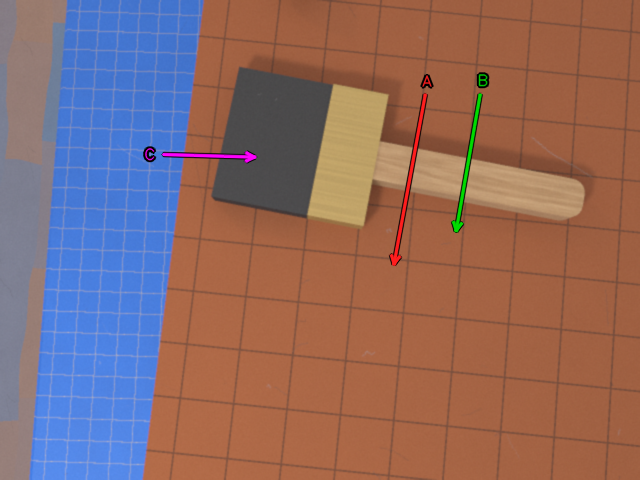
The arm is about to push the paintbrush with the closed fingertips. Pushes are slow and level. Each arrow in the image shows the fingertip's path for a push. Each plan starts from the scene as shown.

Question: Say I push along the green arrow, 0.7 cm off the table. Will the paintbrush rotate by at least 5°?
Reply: Yes

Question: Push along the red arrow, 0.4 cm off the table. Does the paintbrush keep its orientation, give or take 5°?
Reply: No.
